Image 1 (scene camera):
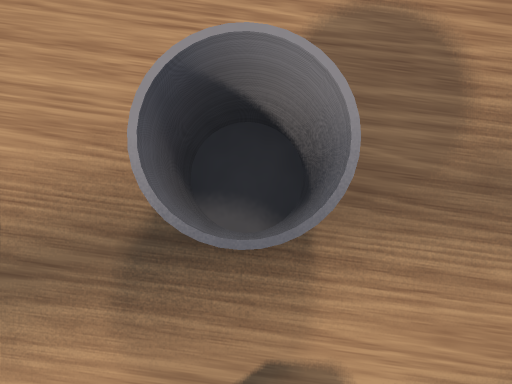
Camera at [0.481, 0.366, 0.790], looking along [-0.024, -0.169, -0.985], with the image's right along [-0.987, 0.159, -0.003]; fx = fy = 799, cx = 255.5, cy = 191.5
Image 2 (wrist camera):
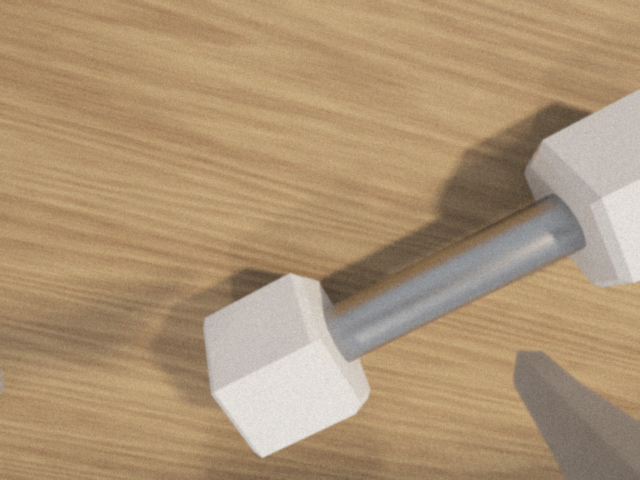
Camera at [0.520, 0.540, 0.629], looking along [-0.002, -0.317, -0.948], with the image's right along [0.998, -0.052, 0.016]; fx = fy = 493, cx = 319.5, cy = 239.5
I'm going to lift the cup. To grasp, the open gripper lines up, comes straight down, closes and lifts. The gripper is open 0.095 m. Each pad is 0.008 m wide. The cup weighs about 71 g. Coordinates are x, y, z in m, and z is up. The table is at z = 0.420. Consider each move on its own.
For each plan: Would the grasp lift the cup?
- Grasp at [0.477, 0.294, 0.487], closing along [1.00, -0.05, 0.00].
Yes.
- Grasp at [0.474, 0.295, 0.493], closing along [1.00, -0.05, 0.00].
Yes.
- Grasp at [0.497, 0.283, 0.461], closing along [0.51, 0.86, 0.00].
Yes.
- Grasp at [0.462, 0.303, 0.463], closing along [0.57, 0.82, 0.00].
Yes.
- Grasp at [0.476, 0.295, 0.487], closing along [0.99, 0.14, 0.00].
Yes.
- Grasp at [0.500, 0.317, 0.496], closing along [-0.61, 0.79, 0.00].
No.
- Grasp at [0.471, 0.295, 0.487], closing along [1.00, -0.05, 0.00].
Yes.
